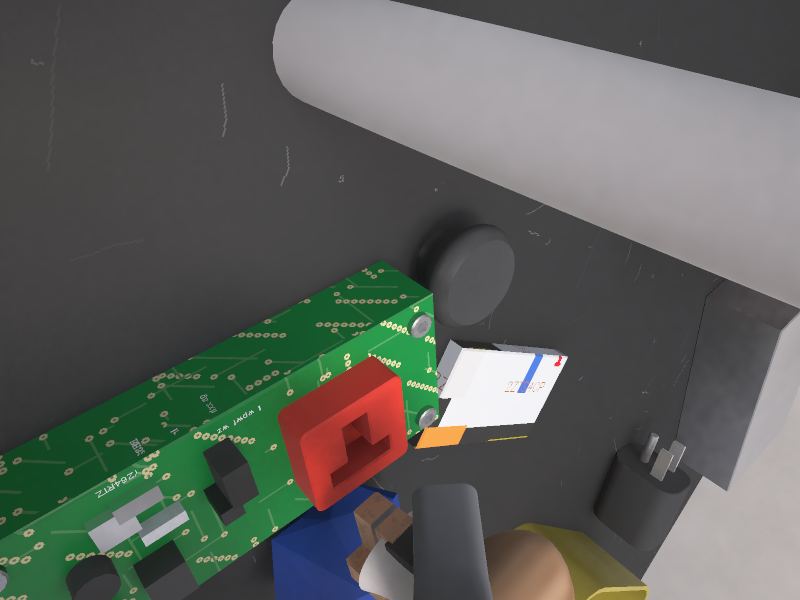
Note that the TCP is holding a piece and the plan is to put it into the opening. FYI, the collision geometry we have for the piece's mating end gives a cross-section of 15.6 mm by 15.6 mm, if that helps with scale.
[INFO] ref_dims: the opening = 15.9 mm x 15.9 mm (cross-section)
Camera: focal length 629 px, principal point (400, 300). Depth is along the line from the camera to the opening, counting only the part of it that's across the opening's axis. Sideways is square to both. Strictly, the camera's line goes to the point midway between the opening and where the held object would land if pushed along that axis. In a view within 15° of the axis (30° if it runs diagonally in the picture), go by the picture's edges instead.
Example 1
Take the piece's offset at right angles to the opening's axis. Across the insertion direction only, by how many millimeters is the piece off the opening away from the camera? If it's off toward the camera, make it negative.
+3.6 mm
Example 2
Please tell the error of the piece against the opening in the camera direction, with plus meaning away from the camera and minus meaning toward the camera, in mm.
+3.6 mm
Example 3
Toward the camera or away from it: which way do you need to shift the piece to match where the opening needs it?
Toward
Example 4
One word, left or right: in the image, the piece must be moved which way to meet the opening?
right
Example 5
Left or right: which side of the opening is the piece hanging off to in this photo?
left
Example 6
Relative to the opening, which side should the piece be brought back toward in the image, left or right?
Right
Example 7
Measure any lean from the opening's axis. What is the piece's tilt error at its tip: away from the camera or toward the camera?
The tip is off by 3.1° away from the camera.
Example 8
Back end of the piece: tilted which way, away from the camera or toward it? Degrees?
Toward the camera, 3.1°
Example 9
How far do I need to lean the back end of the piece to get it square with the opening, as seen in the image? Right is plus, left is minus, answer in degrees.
-7.4°
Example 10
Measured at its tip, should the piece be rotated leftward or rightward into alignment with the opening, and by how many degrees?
Rightward, 7.4°
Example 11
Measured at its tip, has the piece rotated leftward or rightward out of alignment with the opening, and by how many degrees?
Leftward, 7.4°
